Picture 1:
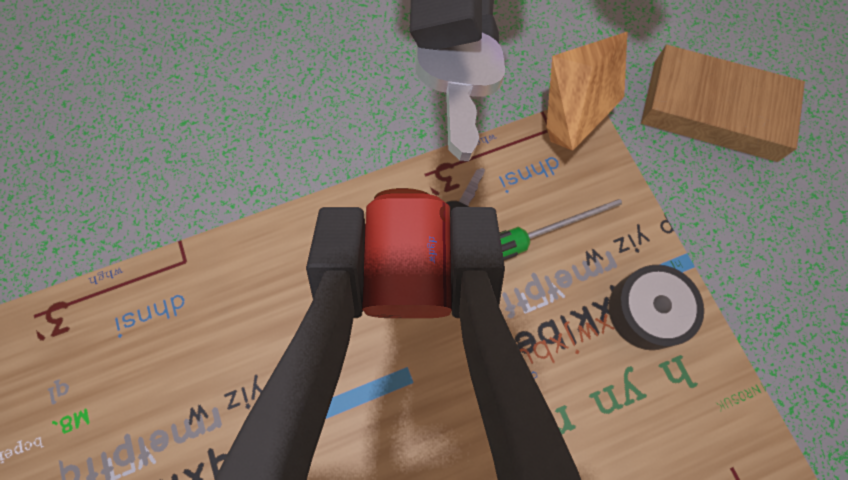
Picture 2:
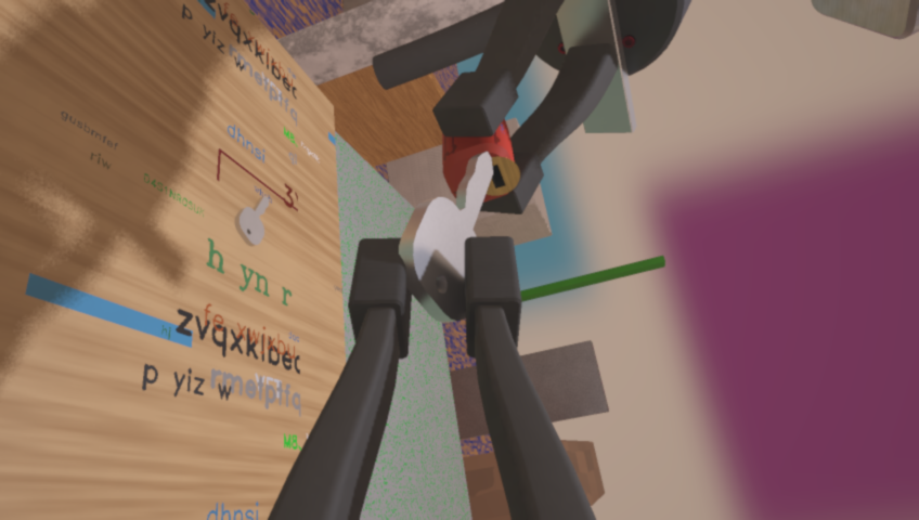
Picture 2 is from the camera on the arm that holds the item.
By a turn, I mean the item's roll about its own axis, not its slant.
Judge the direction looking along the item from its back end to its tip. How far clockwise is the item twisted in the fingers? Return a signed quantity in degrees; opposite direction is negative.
-30
